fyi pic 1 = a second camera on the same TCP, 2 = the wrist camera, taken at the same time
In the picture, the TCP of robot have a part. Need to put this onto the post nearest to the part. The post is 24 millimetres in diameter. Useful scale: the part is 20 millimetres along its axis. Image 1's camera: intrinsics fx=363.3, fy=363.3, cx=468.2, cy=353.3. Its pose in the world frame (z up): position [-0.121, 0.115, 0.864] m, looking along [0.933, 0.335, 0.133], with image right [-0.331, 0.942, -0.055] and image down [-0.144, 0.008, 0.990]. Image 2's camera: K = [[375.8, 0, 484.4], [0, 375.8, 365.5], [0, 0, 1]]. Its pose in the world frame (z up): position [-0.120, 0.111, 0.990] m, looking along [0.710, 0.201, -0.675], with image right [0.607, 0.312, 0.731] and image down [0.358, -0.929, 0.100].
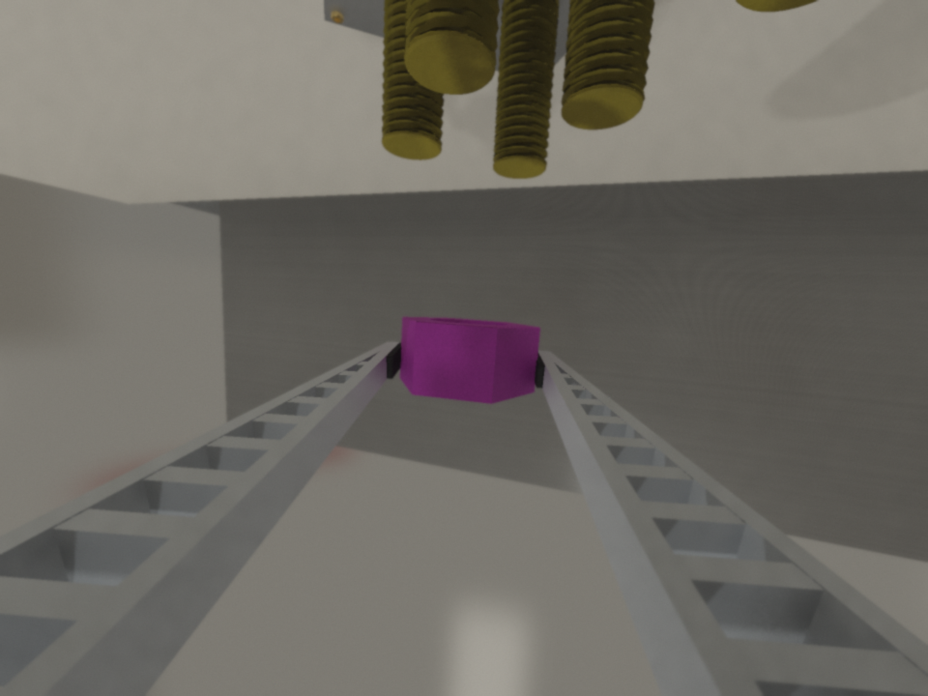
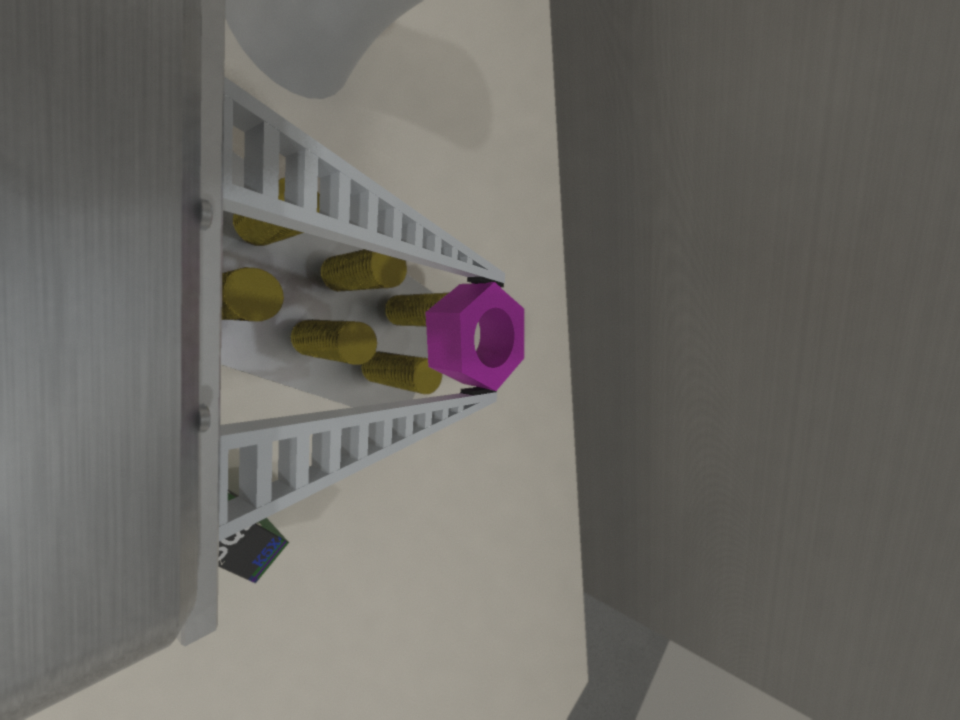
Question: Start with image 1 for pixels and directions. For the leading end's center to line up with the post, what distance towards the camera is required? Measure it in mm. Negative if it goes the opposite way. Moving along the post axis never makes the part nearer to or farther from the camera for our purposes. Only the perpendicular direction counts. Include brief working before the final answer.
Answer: Image 1: leading end at (469, 321), post at (450, 70)
Image 2: leading end at (461, 335), post at (358, 343)
Let g be the gap along the axis, d the offset away from image 1's camera, and s the offset to the right in image 1
s ≈ 8.9 mm
In image 1 it looks 61.9 mm out along the axis: 0.87 g + 0.5 d - 0.02 s = 61.9
In image 2 it looks 42.2 mm out along the axis: 0.48 g + 0.88 d = 42.2
Solving: g = 63.8 mm, d = 13.2 mm
Answer: 13.2
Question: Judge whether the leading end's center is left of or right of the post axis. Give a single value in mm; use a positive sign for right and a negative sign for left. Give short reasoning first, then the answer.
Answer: Leading end at (469, 321), post at (450, 70)
Gap along the axis ≈ 64.3 mm
Pushed straight on, it lands at (481, 101)
Its miss has a component of 32.4 px right
Scale that way ≈ 3.66 px/mm
Offset = 32.4 / 3.66 = 8.9 mm
Answer: 8.9
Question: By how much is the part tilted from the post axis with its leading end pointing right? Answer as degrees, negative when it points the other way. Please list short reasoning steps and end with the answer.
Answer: Leading end at (469, 321)
20 mm back along its center line: (464, 383)
If it were straight, that would be at (465, 383)
The difference has a component of 0.8 px left
At about 3.1 px/mm, that's 0.8 / 3.1 = 0.3 mm
Its tail end leans asin(0.3 / 20) = 1° that way, so its leading end points right
Answer: 1
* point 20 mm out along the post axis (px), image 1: (446, 153)
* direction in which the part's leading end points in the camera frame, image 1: [0.07, -0.99, -0.13]
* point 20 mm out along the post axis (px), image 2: (379, 345)
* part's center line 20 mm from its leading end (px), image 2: (494, 338)
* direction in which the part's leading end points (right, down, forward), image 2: [-0.73, -0.11, 0.67]
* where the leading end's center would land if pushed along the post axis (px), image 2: (381, 330)
